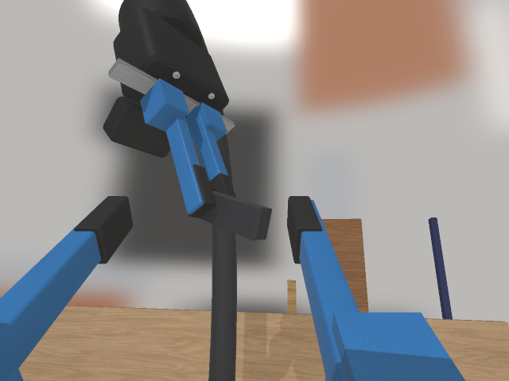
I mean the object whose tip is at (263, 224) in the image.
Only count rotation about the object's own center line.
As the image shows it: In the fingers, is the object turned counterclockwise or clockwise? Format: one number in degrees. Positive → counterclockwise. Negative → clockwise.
8
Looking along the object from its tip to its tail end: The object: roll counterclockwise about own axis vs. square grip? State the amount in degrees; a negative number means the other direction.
8
